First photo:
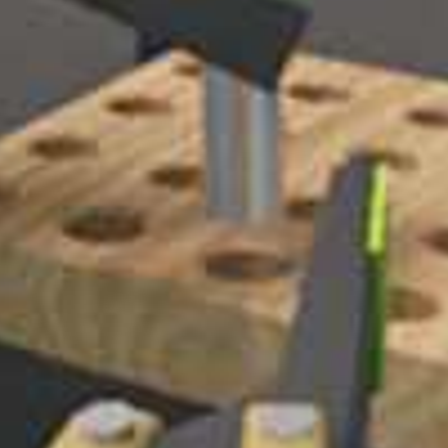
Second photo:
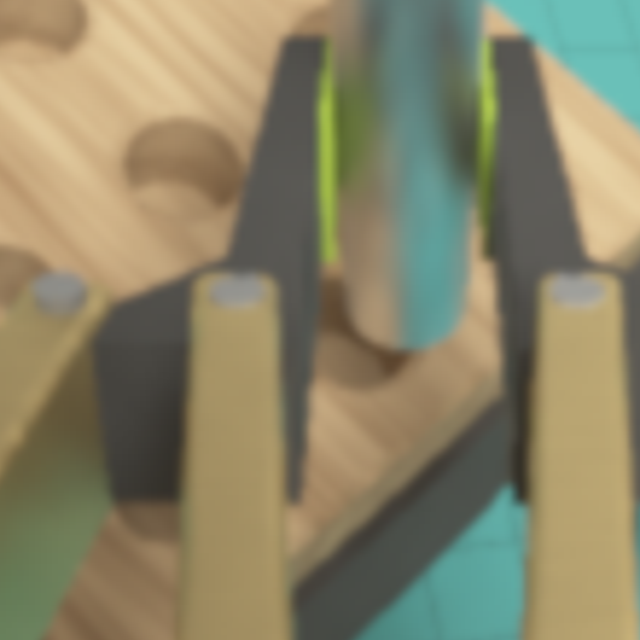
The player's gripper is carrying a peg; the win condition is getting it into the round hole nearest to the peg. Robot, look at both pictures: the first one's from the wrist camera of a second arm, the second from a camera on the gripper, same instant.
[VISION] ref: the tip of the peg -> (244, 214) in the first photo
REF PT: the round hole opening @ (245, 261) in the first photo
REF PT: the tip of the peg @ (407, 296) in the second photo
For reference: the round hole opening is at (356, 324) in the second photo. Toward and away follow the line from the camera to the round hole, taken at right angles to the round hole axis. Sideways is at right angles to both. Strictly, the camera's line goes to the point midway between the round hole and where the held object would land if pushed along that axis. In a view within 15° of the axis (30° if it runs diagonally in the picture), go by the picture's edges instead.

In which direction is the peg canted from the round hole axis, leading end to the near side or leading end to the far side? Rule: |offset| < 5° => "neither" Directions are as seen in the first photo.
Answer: near side

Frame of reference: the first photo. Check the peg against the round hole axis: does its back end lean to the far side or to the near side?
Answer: far side

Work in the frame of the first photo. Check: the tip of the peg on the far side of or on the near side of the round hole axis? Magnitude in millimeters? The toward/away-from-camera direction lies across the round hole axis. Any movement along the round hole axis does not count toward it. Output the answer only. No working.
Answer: near side, 4 mm

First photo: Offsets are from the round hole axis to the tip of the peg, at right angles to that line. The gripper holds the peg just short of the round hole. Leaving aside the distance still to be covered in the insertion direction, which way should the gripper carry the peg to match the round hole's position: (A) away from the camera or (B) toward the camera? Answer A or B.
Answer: A
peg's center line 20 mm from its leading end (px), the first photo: (242, 113)
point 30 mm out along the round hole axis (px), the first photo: (249, 121)
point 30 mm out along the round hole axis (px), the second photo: (405, 210)
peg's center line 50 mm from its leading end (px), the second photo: (407, 59)
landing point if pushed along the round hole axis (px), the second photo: (387, 338)
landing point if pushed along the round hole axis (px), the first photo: (242, 270)
